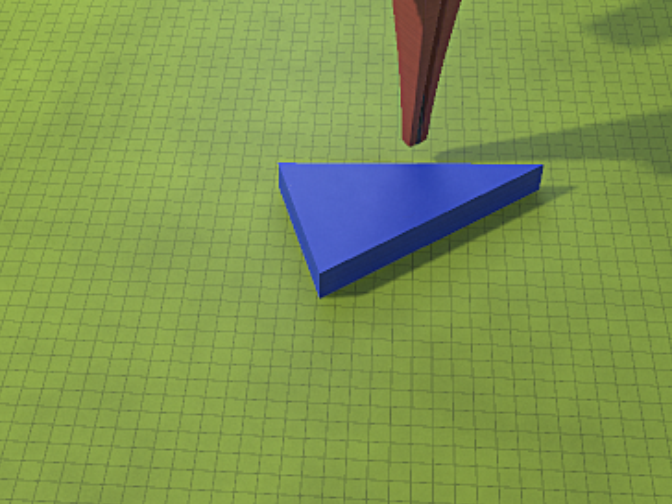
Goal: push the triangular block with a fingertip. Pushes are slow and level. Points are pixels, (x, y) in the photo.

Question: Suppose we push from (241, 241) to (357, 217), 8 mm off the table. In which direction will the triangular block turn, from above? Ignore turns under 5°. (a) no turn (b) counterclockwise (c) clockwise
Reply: a
